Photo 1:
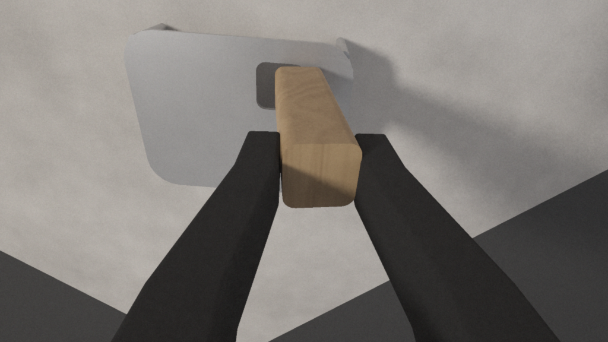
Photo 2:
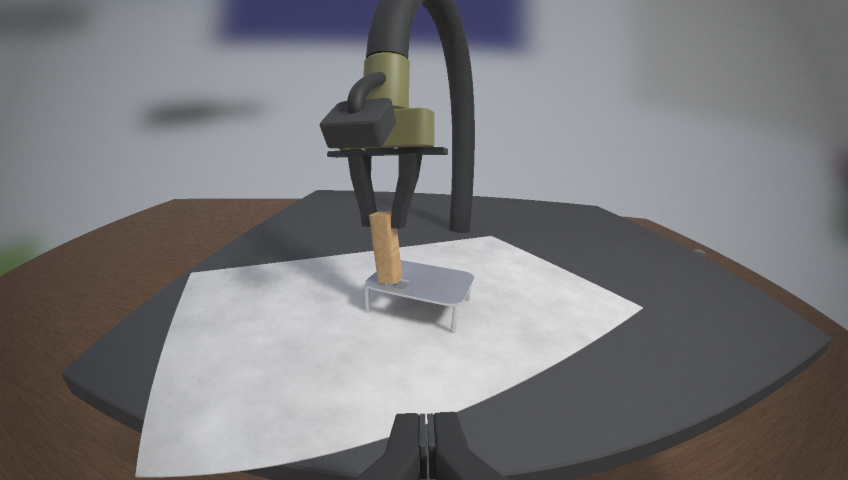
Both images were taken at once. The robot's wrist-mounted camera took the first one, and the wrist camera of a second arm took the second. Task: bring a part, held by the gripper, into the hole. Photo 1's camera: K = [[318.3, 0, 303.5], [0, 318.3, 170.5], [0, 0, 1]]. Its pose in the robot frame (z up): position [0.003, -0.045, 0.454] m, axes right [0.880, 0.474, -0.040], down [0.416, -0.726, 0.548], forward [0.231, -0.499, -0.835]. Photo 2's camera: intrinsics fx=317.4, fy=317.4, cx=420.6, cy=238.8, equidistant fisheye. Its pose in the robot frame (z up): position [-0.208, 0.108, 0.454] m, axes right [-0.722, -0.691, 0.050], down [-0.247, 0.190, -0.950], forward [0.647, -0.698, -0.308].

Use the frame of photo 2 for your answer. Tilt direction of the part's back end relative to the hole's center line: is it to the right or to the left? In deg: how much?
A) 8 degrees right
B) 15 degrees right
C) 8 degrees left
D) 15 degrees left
C

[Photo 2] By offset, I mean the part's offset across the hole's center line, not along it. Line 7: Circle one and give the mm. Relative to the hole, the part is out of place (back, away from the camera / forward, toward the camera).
Back, away from the camera, 3.1 mm

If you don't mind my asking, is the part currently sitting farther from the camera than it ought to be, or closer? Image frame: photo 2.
farther

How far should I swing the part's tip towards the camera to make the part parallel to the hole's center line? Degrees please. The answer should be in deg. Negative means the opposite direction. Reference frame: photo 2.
-3

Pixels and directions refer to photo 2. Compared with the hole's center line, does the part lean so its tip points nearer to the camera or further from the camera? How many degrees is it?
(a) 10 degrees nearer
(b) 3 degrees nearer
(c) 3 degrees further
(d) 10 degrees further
b

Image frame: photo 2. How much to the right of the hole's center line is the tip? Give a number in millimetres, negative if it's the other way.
-8.3

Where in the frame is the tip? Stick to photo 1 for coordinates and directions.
[298, 90]

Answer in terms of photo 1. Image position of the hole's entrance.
[280, 87]

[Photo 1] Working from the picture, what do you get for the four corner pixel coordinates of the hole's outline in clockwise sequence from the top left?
[255, 61], [305, 65], [302, 112], [256, 108]

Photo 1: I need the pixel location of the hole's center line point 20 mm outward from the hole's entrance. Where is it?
[275, 103]

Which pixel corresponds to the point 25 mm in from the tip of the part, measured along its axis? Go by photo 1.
[304, 112]

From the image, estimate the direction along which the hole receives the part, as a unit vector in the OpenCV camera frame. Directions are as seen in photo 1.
[0.04, -0.55, 0.84]

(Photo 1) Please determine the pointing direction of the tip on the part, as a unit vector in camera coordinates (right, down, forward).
[-0.10, -0.56, 0.82]

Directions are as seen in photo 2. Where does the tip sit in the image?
[390, 279]

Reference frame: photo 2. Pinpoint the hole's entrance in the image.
[398, 283]

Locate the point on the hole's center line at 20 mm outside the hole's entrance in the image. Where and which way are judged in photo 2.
[398, 265]

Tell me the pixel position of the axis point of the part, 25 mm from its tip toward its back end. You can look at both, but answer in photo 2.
[387, 256]

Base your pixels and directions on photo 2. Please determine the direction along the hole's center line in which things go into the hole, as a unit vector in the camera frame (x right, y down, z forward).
[-0.05, 0.95, 0.31]

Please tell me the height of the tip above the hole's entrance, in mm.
2.7 mm

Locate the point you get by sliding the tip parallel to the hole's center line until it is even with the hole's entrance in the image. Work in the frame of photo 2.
[390, 281]

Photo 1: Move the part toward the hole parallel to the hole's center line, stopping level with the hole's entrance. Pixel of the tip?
[298, 88]

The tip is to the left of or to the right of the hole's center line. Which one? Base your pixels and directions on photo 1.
right

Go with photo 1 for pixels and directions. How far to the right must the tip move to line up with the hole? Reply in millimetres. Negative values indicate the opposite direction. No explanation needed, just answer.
-8.6
